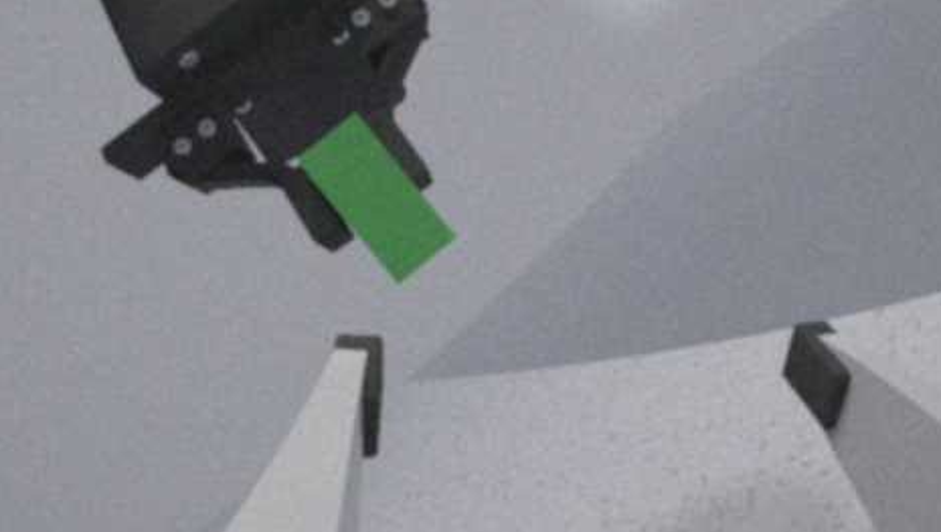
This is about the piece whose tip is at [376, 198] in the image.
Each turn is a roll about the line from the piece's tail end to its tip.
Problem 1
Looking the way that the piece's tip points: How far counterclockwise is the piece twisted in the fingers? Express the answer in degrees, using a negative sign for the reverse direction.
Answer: -4

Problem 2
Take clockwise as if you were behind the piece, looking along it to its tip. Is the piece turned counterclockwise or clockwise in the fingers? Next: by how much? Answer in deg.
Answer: 4 deg clockwise
